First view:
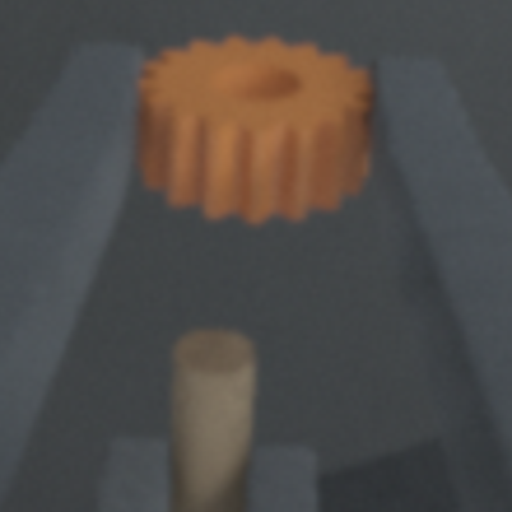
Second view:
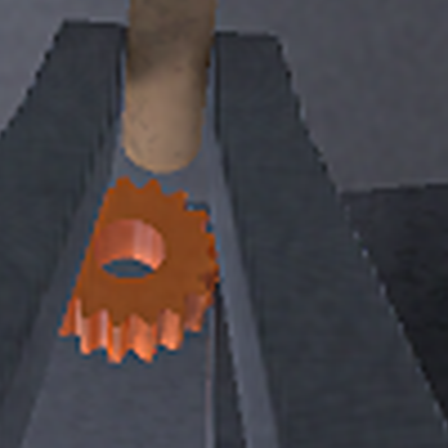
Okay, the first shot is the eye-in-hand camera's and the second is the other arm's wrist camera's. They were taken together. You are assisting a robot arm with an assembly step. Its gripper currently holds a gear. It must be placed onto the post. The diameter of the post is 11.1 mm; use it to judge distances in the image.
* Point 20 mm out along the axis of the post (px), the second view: (155, 218)
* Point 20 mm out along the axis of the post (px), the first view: (219, 227)
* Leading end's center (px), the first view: (252, 165)
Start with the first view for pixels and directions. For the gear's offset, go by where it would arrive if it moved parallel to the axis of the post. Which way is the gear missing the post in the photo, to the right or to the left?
It's missing it to the right.
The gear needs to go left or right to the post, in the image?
Left
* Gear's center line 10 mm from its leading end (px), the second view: (126, 280)
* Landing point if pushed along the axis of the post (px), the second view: (134, 138)
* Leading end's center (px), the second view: (128, 248)
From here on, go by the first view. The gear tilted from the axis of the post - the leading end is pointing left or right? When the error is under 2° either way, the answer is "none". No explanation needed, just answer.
none
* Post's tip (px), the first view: (214, 352)
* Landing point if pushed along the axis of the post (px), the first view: (242, 353)
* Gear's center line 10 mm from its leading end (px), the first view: (255, 94)
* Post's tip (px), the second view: (161, 141)
